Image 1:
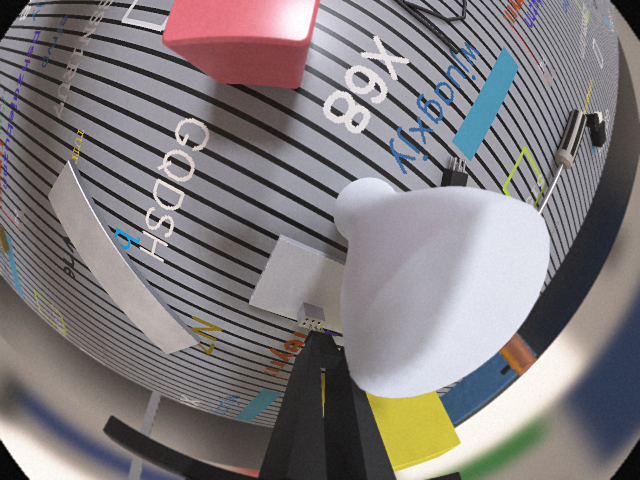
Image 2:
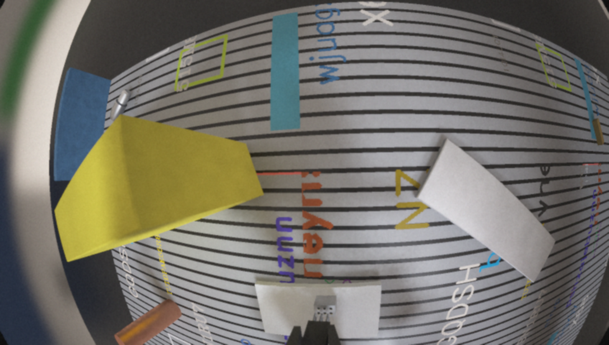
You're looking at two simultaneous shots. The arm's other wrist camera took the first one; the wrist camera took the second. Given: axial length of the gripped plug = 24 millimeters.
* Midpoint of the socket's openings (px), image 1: (311, 323)
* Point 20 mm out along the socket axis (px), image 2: (319, 334)
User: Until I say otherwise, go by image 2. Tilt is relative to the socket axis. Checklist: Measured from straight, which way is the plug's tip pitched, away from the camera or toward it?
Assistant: The tip is pitched 11° toward the camera.
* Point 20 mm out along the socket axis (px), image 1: (315, 352)
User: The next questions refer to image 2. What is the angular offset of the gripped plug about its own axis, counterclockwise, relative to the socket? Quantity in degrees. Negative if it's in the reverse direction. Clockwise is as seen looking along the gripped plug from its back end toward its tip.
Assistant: 0
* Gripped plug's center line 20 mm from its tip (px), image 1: (324, 355)
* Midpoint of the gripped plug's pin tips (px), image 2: (322, 315)
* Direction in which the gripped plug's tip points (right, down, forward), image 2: [0.23, -0.19, 0.95]
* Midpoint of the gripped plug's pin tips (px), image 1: (314, 329)
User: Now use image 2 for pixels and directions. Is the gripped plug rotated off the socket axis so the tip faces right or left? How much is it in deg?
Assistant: Right, 1 deg
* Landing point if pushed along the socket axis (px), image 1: (313, 323)
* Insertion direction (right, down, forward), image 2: [0.20, 0.00, 0.98]
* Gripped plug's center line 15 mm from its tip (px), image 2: (316, 336)
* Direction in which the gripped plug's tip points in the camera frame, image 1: [-0.25, -0.28, 0.93]
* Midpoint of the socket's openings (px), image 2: (324, 311)
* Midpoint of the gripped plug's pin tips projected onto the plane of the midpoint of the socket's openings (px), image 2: (323, 311)
